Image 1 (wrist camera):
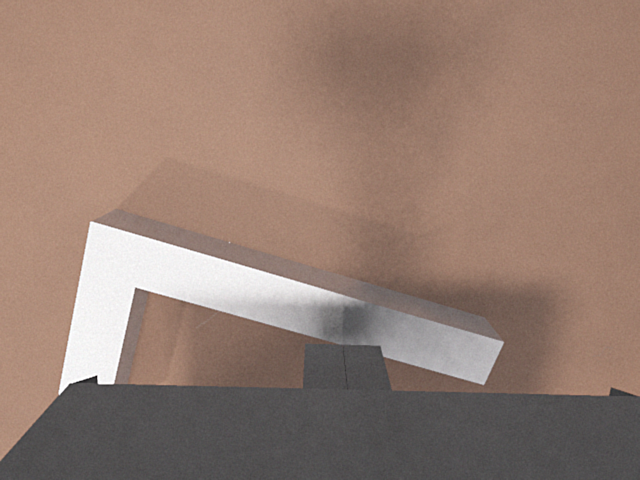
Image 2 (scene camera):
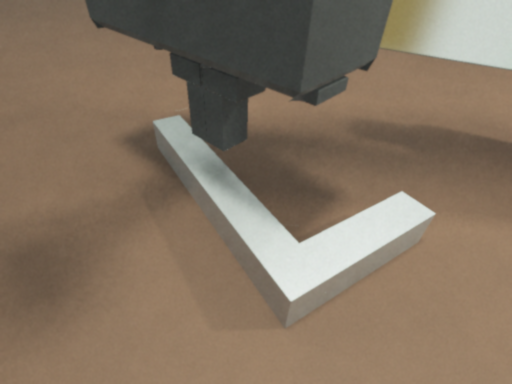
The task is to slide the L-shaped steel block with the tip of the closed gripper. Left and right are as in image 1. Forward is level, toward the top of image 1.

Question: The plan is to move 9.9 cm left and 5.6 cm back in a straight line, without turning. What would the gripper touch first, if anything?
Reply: Nothing
